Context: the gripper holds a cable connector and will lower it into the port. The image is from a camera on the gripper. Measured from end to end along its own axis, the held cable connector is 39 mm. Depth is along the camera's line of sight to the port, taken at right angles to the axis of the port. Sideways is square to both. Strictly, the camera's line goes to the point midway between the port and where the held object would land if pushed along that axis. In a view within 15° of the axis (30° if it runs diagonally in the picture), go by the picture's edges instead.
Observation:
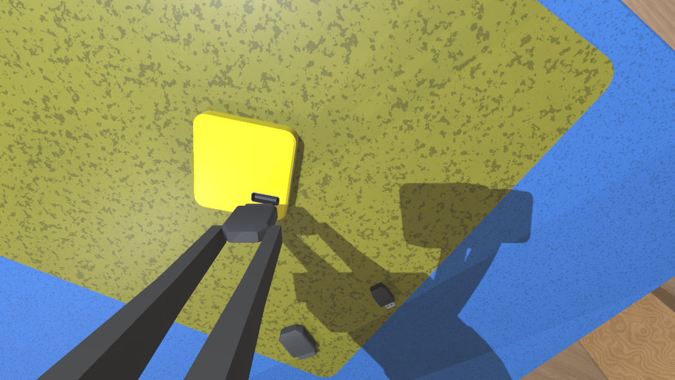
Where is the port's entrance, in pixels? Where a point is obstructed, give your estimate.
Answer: (265, 199)
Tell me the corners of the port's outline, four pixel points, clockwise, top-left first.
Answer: (251, 192), (279, 197), (278, 206), (251, 200)
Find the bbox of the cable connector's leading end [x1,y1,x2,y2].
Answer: [245, 203, 274, 212]
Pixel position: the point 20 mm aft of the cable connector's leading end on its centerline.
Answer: (251, 221)
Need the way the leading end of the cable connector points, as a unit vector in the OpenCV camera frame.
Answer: [0.00, -0.34, 0.94]
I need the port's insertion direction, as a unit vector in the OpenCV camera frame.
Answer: [0.03, -0.45, 0.89]
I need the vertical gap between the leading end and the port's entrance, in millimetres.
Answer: 14.5
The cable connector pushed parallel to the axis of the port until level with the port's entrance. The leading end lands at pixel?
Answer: (265, 197)
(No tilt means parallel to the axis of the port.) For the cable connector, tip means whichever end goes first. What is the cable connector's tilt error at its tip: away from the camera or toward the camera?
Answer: The tip is off by 7.0° away from the camera.
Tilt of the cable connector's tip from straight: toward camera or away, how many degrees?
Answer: Away, 7.0°
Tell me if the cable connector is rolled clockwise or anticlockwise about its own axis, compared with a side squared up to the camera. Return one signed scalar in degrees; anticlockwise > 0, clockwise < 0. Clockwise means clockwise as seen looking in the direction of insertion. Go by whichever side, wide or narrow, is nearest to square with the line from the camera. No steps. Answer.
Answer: 32.5
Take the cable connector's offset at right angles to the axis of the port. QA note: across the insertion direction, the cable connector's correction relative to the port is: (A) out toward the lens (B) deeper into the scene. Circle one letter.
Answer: B
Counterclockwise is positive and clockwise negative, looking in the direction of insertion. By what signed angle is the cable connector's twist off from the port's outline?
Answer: +11.5°
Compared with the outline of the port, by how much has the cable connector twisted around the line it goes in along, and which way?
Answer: Anticlockwise, 11.5°.
